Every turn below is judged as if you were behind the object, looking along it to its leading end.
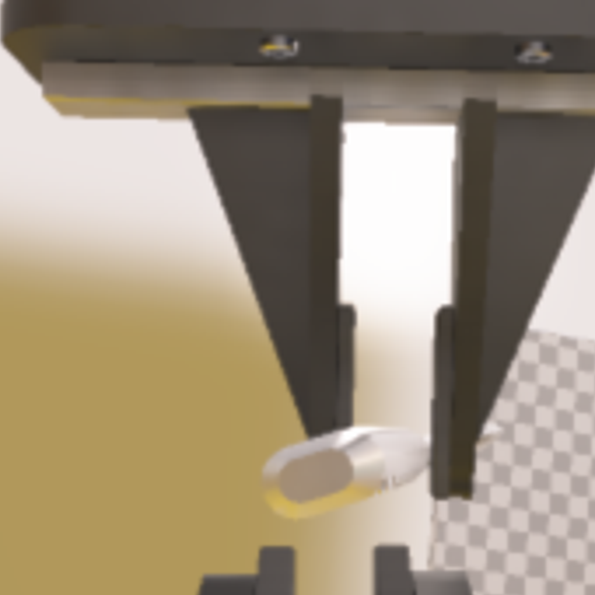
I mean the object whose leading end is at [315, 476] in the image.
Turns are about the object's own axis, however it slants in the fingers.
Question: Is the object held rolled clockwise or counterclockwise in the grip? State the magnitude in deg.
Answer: clockwise, 19°
